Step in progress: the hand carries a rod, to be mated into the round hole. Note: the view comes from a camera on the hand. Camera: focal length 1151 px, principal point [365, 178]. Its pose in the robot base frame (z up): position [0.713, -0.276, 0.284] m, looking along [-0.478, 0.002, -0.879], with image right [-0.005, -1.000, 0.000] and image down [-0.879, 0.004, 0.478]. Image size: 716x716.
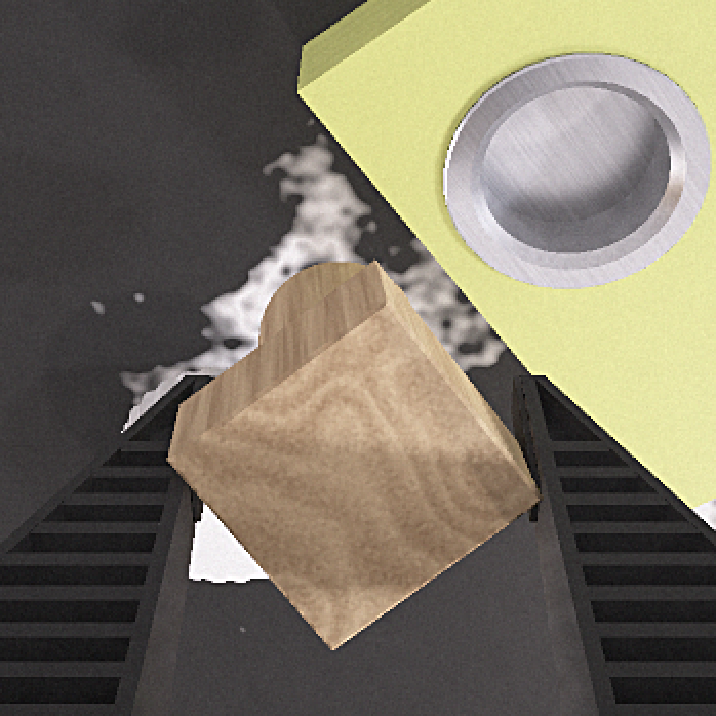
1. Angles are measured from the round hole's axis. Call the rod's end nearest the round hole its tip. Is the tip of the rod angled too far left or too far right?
Too far left

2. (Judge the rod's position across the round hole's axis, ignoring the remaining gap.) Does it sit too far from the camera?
Yes.

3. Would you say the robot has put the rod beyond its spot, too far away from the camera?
Yes

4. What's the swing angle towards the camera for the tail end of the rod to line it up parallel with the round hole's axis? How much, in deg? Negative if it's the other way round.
-16

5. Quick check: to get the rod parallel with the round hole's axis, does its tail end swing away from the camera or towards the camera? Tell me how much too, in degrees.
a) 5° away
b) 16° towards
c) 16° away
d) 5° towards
c

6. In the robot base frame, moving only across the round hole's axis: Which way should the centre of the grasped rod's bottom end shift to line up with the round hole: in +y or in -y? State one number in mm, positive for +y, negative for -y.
-36.0

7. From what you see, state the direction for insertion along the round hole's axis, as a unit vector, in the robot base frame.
[0.00, 0.00, -1.00]

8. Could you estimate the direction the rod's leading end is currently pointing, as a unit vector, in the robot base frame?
[-0.30, 0.07, -0.95]

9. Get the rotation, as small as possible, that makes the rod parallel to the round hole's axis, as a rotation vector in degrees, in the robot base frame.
[-4, -17, 0]
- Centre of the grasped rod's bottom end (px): [338, 338]
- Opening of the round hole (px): [577, 179]
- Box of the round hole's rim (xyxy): [482, 92, 673, 259]
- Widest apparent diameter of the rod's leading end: 159 px
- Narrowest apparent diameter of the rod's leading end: 150 px
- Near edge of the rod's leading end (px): [324, 262]
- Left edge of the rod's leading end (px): [260, 350]
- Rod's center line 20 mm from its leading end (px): [345, 387]
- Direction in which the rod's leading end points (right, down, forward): [-0.07, -0.20, 0.98]
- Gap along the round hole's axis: 9.7 mm
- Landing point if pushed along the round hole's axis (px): [340, 301]
